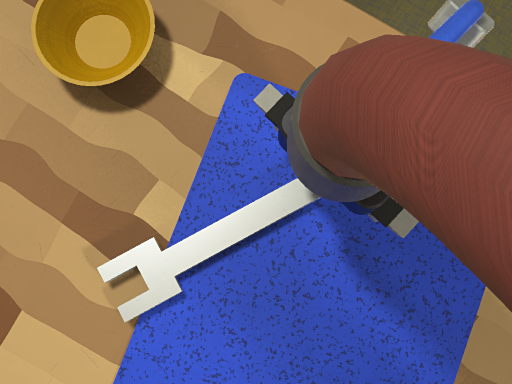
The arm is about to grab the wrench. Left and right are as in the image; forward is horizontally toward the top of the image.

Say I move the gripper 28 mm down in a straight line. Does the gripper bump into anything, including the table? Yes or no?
No
